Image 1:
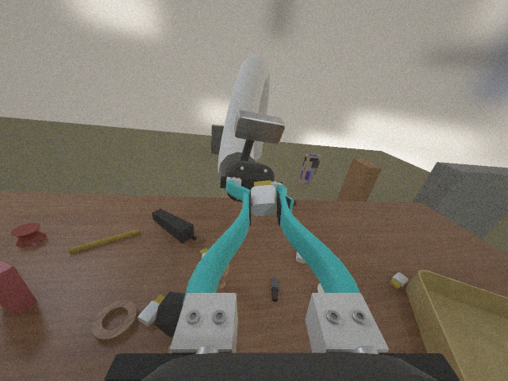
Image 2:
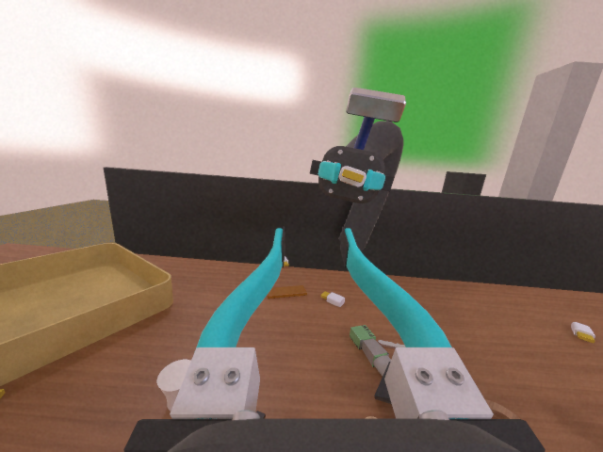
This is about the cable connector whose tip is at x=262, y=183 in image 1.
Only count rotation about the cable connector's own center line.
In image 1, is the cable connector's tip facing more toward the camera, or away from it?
Away
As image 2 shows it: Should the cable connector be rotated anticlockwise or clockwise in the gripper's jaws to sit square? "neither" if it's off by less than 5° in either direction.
Anticlockwise
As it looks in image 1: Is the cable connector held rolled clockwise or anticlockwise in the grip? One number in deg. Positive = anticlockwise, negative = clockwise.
7
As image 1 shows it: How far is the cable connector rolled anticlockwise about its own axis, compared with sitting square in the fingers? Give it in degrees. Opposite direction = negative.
7
